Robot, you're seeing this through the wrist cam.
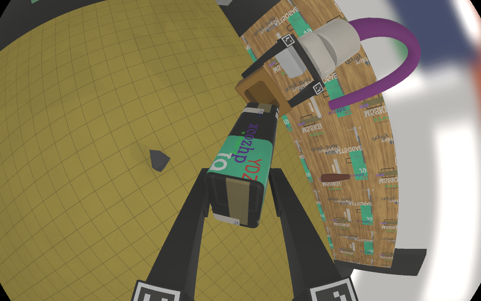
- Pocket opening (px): (262, 99)
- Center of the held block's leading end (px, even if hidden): (261, 124)
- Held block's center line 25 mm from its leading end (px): (256, 140)
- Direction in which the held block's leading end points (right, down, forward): [0.26, -0.60, 0.76]
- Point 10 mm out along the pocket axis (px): (262, 101)
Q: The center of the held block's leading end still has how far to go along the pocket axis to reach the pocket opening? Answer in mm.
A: Can't tell exactly at this size: roughly 64 to 87 mm. A closer look would help.
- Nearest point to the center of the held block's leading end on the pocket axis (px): (265, 119)
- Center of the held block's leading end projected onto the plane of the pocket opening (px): (259, 103)
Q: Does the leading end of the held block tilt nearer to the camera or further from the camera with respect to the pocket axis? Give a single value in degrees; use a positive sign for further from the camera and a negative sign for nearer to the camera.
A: -5
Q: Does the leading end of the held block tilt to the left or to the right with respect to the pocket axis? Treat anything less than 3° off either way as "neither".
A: Right
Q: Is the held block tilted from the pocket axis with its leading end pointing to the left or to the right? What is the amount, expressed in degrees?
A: 11° right
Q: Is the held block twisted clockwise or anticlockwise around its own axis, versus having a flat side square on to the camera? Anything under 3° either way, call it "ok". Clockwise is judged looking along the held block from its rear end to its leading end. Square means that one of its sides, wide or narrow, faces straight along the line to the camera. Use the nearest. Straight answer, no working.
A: Anticlockwise
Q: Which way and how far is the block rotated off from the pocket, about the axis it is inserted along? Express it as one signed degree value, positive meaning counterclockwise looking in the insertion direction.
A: -38°
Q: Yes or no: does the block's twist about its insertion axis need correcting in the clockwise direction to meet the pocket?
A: No
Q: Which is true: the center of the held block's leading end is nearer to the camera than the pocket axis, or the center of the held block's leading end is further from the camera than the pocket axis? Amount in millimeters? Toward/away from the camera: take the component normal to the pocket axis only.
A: 5.2 mm further
